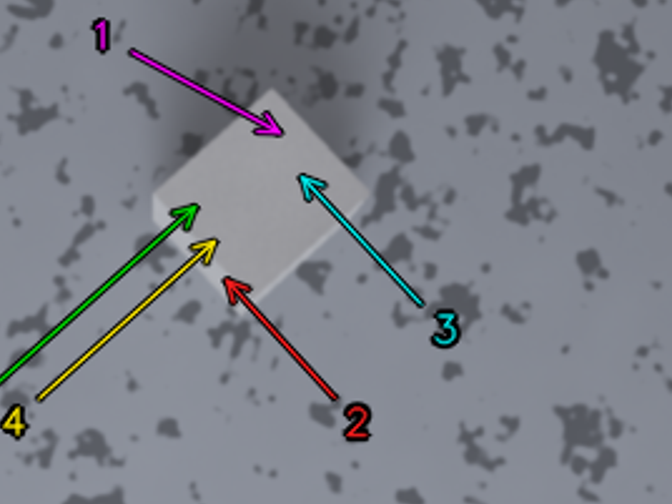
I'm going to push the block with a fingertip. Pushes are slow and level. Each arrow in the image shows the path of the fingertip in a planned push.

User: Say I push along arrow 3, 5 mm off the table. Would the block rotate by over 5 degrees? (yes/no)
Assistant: yes
